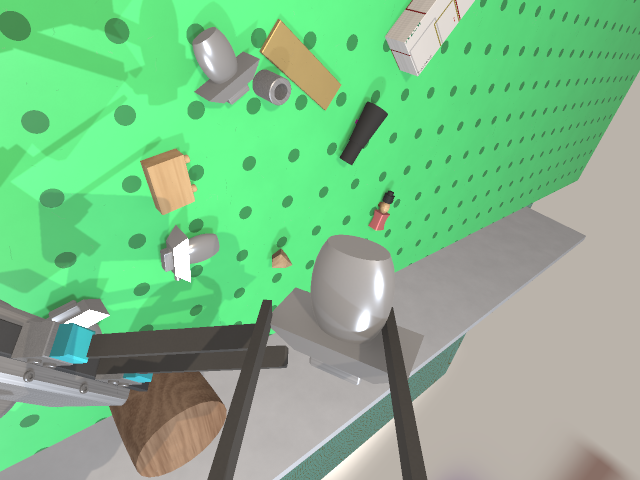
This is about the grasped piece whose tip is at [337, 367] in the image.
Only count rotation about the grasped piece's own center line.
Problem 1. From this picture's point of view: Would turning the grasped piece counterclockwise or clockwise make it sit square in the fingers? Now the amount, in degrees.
Counterclockwise, 23°
